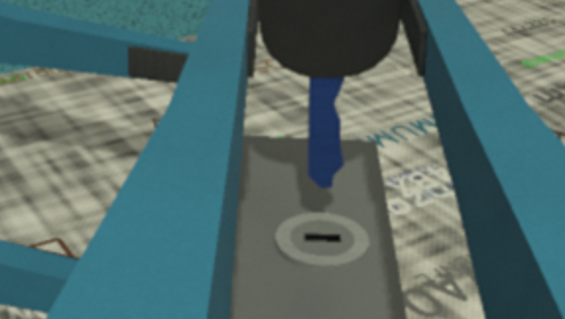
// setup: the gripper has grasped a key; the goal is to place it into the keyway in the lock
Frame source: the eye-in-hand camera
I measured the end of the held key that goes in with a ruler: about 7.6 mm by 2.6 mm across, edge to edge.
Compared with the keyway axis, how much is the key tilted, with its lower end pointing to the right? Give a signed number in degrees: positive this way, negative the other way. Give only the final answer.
+3

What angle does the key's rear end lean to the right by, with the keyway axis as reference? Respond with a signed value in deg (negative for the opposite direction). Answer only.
-3

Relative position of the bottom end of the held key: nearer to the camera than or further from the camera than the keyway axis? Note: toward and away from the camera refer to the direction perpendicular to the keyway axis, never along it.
further

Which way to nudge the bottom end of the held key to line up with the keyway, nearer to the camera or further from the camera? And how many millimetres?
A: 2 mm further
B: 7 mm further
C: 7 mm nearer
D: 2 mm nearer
D

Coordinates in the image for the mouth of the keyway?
(322, 237)

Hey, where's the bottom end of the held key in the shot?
(326, 185)

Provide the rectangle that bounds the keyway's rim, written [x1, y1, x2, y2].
[303, 233, 341, 242]

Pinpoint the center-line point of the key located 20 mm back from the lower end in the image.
(327, 97)

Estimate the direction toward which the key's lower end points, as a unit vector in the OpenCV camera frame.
[0.00, 0.94, 0.33]

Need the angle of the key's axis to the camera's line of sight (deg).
59

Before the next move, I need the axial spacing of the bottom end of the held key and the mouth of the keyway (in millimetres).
12

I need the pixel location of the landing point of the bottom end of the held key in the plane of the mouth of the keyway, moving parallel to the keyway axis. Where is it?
(322, 231)

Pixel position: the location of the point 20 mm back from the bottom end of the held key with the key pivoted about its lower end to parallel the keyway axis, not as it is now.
(333, 97)

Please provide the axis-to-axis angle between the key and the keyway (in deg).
3
